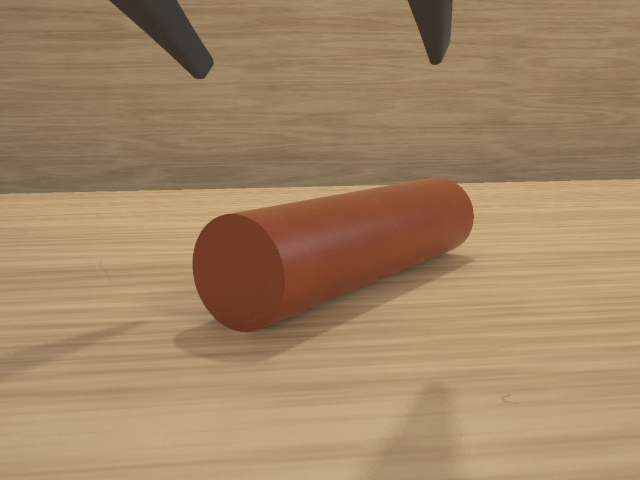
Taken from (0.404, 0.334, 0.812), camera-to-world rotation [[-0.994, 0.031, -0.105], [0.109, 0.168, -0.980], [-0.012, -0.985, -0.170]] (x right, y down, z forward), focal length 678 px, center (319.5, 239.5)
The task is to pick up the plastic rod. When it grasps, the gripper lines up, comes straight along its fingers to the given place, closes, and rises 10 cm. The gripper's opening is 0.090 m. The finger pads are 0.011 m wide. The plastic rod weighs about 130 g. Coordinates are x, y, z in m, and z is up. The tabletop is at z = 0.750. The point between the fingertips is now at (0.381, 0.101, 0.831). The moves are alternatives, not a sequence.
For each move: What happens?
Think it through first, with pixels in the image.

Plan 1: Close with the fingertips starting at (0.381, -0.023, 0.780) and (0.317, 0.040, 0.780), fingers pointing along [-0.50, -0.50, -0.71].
Open fingertips: (289, 184) and (442, 193)
Their height above the table: 0.030 m
Way in: a finger hits the plastic rod at (432, 187).
Answer: A finger hits the plastic rod on the way in.

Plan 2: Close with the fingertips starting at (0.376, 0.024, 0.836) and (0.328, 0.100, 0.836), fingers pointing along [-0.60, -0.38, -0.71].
Open fingertips: (305, 68) and (463, 50)
Their height above the table: 0.086 m
Way in: clear.
Between the pads: nothing. They close 0.065 m to the side of it.
Answer: The fingers miss it, and close on air.

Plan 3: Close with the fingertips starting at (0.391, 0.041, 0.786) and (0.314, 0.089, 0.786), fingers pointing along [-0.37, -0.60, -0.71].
Open fingertips: (276, 184) and (486, 190)
Their height above the table: 0.036 m
Way in: clear.
The fingers overlap it by 0.005 m from their tips.
They meet a corner or a slope.
That's too steep for friction to hold.
Answer: It slips out as the fingers close.

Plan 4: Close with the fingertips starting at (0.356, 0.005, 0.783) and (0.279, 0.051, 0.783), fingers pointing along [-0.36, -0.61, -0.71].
Open fingertips: (343, 181) and (533, 186)
Their height above the table: 0.033 m
Way in: clear.
The fingers overlap it by 0.009 m from their tips.
They meet a corner or a slope.
That's too steep for friction to hold.
Answer: It slips out of the fingers as they lift.

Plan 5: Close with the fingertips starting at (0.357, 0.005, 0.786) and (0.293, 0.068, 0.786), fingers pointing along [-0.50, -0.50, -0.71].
Open fingertips: (342, 177) and (519, 185)
Their height above the table: 0.036 m
Way in: clear.
The fingers overlap it by 0.006 m from their tips.
They meet a corner or a slope.
That's too steep for friction to hold.
Answer: It slips out of the fingers as they lift.

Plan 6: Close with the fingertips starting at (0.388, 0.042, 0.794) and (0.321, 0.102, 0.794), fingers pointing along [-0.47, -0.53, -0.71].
Open fingertips: (282, 166) and (482, 172)
Their height above the table: 0.044 m
Way in: clear.
Between the pads: nothing. They close 0.006 m short of it.
Answer: The fingers miss it, and close on air.

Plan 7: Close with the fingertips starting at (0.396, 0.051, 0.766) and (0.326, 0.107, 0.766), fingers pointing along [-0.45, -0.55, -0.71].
Open fingertips: (267, 233) and (471, 253)
Their height above the table: 0.016 m
Way in: clear.
The fingers overlap it by 0.033 m from their tips.
Width at the pads: 0.035 m
Once gripped, the pads press on it head-on.
Weight: about 130 g
Center of mass: (360, 237)
The pads can hold that.
Answer: It's held firmly, and lifts cleanly.

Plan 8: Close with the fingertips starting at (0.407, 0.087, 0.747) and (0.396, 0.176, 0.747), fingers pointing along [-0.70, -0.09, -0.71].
Open fingertips: (241, 299) and (284, 390)
Their height above the table: -0.003 m
Way in: a finger hits the table at (250, 385).
Answer: A finger hits the table on the way in.
